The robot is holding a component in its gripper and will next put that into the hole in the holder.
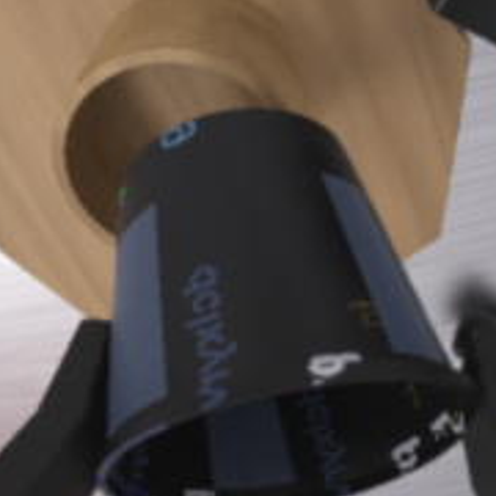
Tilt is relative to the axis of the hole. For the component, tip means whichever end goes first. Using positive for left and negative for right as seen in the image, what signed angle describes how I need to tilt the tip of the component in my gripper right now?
-15.8°

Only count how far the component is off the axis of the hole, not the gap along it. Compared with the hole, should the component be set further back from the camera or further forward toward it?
Further back

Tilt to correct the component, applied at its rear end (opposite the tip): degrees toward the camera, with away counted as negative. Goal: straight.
14.0°

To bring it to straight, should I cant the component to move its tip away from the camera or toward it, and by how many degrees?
Tip away from the camera, 14.0°

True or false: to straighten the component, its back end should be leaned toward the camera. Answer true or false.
true

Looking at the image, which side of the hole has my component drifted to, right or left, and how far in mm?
Right, 10.0 mm
